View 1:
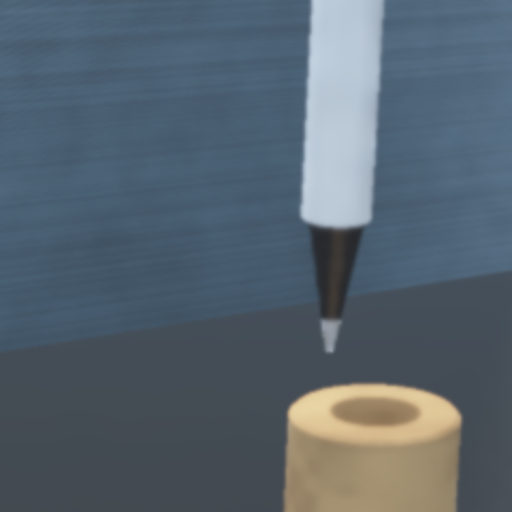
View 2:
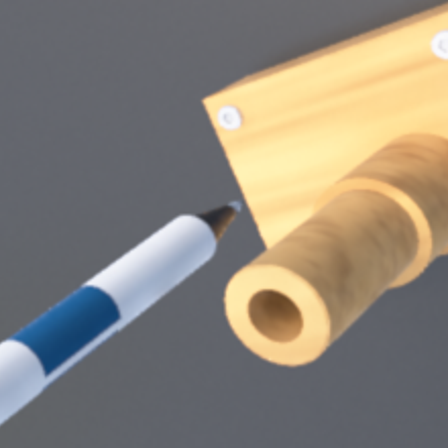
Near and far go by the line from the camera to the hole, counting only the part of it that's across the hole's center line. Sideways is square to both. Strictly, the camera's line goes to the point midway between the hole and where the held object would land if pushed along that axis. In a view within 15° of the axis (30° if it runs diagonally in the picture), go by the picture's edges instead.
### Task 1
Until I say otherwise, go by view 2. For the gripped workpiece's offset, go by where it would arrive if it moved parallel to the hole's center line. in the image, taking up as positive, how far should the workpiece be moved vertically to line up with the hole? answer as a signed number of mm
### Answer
-16 mm
